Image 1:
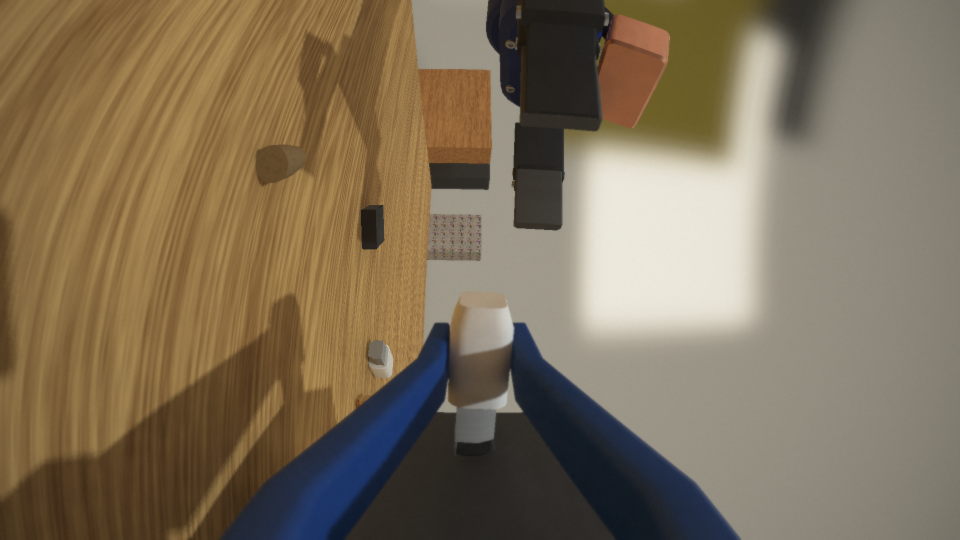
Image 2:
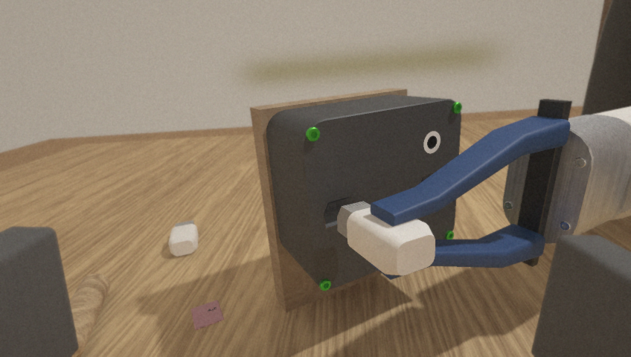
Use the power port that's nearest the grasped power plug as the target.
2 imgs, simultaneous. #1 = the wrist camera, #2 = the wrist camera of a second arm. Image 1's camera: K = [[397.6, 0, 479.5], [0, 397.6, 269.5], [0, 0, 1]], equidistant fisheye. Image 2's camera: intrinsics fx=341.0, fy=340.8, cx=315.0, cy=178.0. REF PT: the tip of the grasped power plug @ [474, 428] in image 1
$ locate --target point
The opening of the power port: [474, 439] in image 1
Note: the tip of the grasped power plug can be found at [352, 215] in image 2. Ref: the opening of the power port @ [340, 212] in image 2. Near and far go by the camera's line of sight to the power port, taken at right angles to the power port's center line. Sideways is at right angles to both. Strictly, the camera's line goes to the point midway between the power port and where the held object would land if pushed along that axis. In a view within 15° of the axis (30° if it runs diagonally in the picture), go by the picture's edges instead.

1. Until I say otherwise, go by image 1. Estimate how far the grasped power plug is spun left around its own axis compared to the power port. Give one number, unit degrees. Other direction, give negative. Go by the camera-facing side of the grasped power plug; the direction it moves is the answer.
2
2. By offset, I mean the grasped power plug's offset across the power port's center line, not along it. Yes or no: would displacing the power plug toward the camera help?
No
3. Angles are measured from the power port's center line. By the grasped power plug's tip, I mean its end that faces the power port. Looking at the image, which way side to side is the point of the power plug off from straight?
Left
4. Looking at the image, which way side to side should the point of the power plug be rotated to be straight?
Right
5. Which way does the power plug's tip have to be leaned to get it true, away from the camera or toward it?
Away
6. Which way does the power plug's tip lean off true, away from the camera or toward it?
Toward
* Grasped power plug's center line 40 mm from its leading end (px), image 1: [482, 312]
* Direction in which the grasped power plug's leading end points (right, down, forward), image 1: [-0.06, 0.98, 0.19]
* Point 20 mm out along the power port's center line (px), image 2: [364, 227]
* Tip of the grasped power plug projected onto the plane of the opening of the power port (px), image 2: [345, 210]
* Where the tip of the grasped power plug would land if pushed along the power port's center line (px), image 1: [474, 443]
